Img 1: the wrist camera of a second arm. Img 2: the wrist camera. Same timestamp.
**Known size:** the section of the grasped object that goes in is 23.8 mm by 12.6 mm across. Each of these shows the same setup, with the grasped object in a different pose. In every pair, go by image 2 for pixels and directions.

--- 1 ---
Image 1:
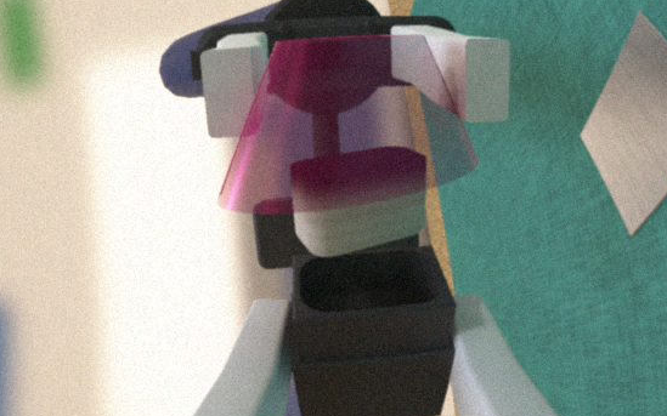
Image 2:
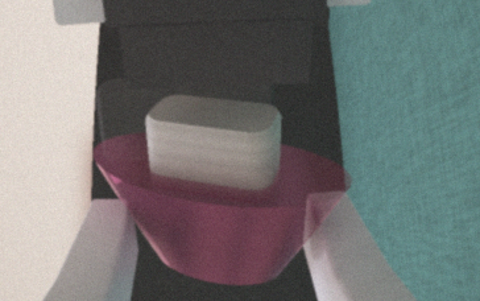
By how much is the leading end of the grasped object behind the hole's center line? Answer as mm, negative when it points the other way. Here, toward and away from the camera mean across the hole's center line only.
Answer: -4.0
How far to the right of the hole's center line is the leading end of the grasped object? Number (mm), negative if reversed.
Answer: -1.1
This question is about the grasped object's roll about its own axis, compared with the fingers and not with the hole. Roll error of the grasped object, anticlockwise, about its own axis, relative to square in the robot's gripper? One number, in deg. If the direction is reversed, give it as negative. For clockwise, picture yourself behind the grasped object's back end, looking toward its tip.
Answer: 19
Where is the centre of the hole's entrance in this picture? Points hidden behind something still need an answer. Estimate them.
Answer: [216, 60]
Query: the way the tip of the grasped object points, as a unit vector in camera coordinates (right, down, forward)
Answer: [-0.02, -0.95, -0.30]

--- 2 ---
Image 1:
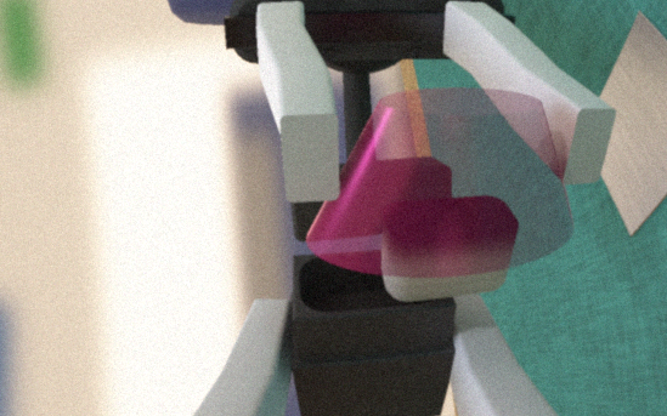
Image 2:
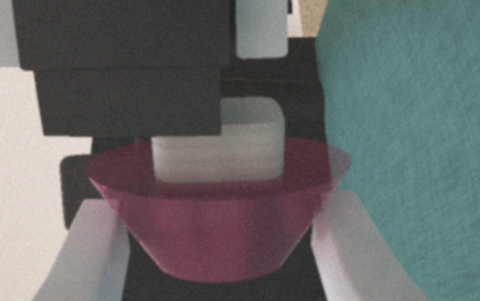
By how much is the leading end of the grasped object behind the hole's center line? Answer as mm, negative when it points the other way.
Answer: 0.1
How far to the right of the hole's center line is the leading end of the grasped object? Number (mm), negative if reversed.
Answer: 14.4
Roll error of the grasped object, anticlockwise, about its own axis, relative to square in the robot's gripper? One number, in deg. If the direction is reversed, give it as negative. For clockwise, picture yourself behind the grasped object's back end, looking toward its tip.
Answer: 0
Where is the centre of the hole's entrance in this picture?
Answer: [137, 114]
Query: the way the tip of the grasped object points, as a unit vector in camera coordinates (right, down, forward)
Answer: [-0.02, -0.96, -0.29]

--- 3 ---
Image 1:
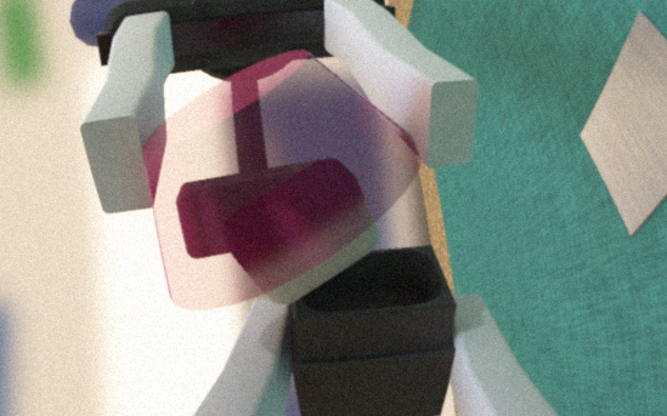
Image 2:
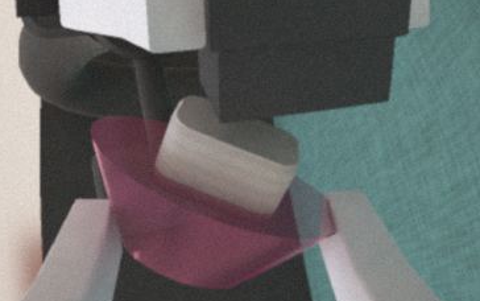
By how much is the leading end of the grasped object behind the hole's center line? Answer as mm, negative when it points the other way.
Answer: -3.6
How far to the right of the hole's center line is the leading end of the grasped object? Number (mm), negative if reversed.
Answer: -8.8
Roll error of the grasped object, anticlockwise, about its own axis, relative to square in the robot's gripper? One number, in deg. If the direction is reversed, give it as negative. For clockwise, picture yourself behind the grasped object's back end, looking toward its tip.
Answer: 12
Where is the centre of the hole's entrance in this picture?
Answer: [290, 92]
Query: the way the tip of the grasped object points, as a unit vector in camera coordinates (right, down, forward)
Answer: [0.34, -0.87, -0.36]

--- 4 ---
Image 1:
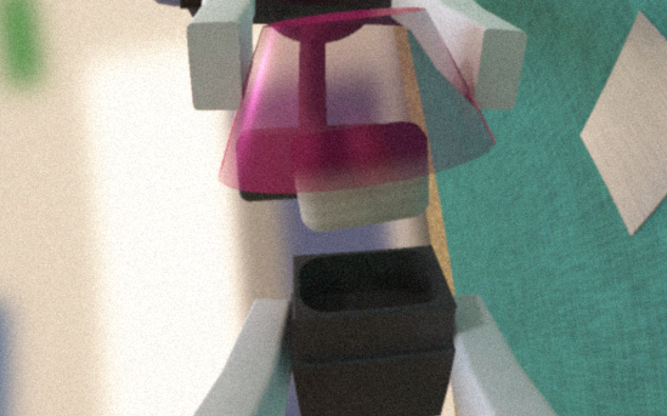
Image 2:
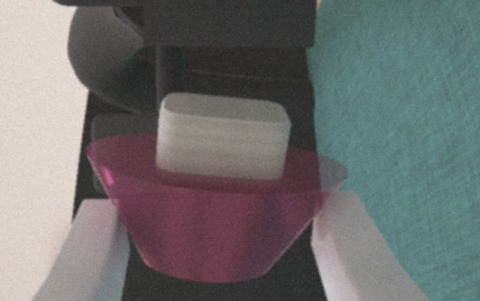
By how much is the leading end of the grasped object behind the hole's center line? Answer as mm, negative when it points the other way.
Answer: -7.0
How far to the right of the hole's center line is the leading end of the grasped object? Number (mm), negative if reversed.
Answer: 0.3
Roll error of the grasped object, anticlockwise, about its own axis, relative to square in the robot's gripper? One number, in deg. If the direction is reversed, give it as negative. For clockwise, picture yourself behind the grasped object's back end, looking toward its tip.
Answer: 0
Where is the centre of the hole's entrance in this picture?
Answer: [226, 34]
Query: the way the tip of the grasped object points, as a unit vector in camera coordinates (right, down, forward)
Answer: [0.11, -0.97, -0.21]

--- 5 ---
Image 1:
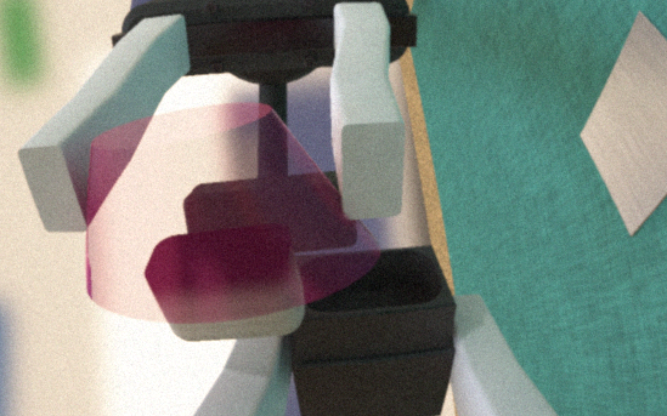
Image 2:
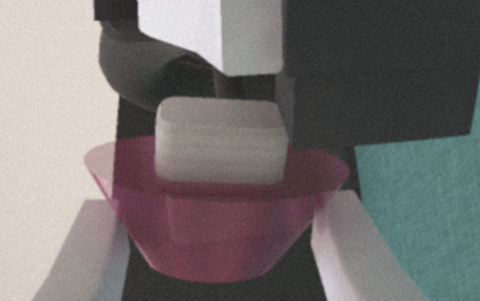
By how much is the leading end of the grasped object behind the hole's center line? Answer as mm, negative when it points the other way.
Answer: 3.9
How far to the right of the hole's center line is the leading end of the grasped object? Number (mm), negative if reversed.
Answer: -25.5
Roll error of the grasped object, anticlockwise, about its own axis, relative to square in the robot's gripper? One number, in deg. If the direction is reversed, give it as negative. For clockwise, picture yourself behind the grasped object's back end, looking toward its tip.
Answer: -1
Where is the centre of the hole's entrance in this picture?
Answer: [368, 118]
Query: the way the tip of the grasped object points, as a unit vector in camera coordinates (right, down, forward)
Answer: [0.08, -0.95, -0.29]

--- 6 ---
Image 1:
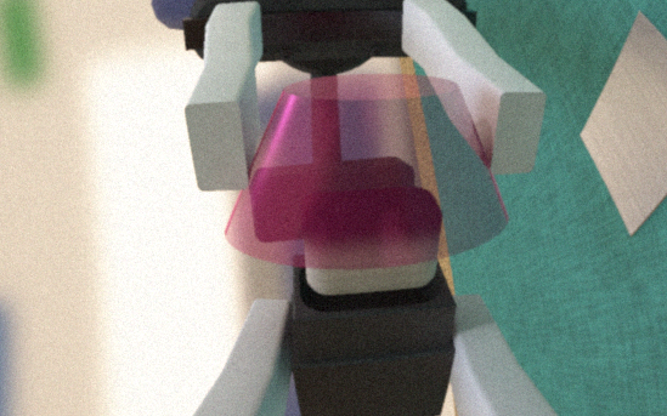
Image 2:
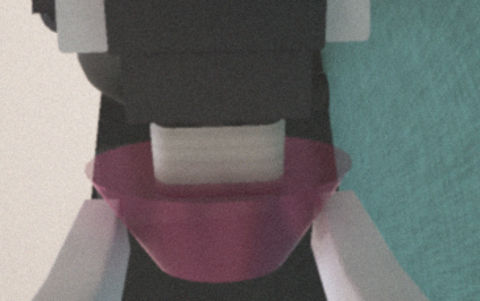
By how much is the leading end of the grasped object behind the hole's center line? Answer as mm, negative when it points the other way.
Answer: 0.0
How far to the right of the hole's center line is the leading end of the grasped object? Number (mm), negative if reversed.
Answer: 0.0
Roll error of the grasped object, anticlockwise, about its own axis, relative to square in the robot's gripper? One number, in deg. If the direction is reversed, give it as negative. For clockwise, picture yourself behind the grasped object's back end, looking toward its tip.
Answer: 0
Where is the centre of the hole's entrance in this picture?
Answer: [217, 99]
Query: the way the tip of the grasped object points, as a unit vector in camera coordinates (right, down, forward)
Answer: [-0.02, -0.95, -0.30]
